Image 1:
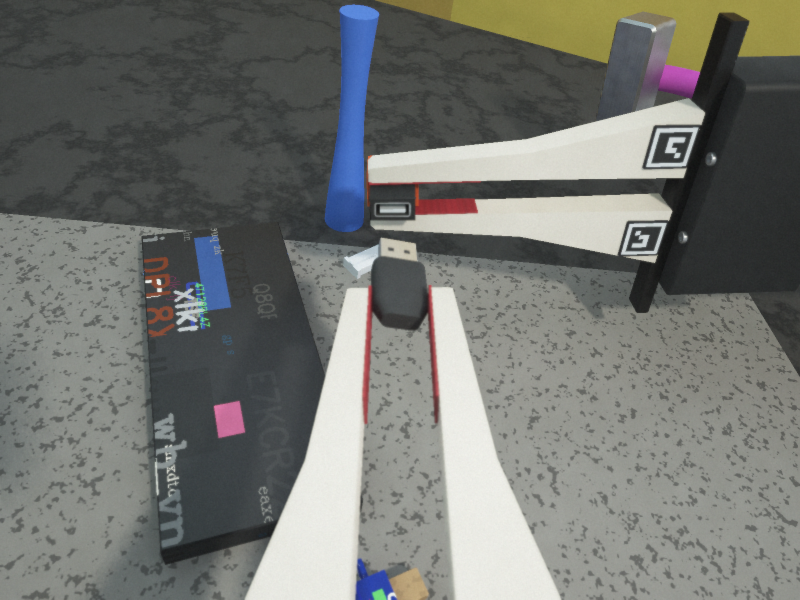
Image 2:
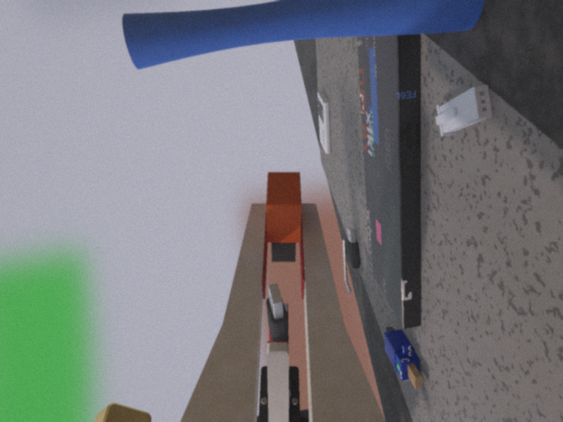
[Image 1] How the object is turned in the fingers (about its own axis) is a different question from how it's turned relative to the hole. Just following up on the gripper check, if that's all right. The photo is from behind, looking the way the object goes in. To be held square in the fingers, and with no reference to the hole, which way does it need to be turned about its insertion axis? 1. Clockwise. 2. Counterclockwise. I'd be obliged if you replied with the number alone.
2

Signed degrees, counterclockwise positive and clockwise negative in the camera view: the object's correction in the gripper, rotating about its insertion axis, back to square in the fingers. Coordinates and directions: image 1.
14°

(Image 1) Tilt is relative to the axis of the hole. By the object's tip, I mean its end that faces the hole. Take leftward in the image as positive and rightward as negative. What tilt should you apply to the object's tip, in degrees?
-2°

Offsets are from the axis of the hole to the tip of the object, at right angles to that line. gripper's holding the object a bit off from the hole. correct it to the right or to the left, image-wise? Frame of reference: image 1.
to the left

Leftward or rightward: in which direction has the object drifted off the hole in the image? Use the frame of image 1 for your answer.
Rightward

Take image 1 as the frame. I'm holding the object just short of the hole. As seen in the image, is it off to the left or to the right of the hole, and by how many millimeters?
To the right, 2 mm

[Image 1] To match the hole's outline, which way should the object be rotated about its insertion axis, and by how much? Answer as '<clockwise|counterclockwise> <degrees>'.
counterclockwise 14

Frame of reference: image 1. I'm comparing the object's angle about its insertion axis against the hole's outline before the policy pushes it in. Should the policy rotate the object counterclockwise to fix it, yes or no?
Yes.

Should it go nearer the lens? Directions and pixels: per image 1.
No

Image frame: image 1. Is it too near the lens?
Yes

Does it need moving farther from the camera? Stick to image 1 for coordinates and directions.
Yes.

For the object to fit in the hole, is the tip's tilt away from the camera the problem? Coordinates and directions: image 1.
No

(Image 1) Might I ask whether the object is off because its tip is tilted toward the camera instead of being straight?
Yes
